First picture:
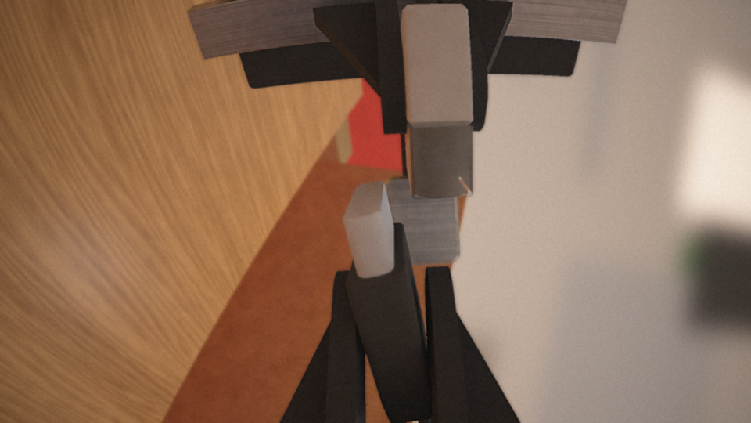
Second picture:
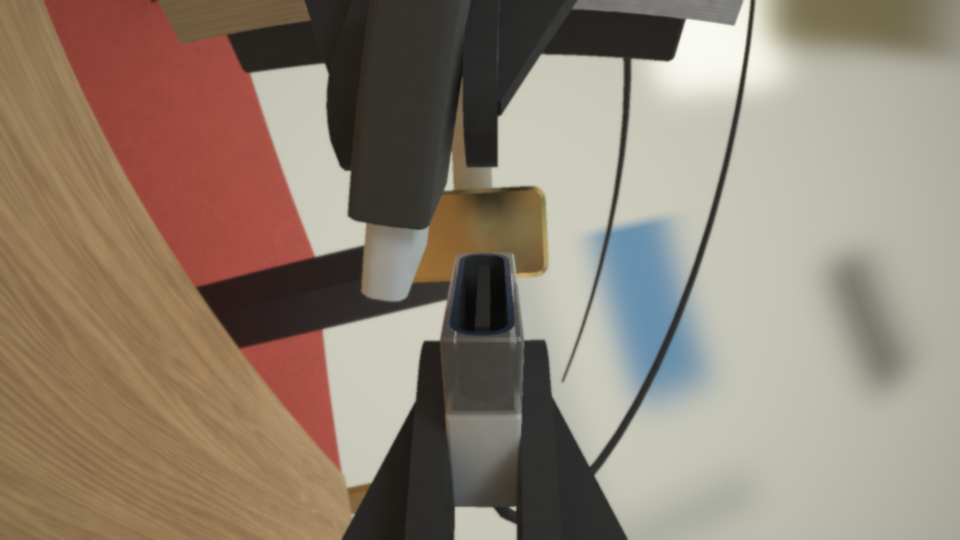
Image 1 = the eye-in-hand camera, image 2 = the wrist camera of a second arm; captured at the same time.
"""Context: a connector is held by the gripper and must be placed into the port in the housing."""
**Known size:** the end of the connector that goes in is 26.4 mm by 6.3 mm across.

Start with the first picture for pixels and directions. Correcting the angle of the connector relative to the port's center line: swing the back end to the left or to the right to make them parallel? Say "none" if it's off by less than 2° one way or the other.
left
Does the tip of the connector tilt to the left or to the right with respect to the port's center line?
left
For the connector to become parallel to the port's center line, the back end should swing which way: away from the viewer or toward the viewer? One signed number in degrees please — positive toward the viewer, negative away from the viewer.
0
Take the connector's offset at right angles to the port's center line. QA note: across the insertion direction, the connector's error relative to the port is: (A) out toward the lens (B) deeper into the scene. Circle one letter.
A
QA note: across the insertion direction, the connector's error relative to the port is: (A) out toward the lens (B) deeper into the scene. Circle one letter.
A
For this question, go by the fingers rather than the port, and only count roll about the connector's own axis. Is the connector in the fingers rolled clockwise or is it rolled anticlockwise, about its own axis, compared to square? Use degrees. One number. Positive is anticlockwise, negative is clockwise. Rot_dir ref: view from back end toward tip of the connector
0
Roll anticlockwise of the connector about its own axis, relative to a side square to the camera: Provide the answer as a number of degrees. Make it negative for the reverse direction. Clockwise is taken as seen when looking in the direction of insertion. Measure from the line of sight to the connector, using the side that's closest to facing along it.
7
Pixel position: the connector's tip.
[365, 196]
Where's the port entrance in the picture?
[434, 179]
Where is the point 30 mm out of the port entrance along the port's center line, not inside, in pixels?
[435, 310]
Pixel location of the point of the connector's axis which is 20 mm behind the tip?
[388, 289]
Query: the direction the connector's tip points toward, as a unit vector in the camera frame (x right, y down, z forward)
[-0.22, -0.93, -0.28]
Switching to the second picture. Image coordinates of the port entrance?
[483, 287]
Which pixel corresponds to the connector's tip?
[398, 265]
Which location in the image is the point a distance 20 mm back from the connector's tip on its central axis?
[411, 137]
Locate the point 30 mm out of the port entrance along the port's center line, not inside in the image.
[479, 76]
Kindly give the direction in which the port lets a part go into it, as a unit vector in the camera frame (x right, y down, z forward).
[0.02, 0.92, 0.39]
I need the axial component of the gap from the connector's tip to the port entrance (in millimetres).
1.7
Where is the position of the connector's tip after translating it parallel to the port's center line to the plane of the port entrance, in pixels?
[398, 275]
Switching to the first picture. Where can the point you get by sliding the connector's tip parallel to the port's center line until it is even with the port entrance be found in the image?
[365, 187]
